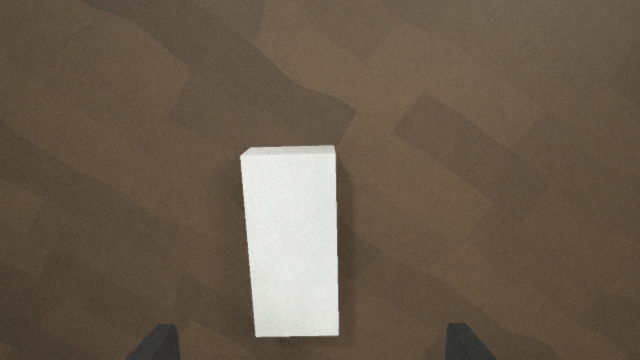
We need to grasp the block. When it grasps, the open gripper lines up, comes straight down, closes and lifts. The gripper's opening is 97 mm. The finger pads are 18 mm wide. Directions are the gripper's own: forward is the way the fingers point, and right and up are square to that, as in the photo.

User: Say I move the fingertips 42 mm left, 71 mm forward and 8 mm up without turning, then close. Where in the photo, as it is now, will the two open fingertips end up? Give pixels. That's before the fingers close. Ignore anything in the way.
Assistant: (151, 241) and (327, 240)

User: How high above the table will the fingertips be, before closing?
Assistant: 7 mm

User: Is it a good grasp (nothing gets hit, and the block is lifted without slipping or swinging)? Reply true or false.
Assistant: false

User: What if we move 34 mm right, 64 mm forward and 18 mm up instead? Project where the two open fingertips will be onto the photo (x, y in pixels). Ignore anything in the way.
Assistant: (287, 229) and (474, 228)

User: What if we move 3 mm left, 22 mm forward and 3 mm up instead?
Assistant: (192, 301) and (423, 299)

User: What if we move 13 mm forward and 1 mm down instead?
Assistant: (191, 323) and (435, 322)
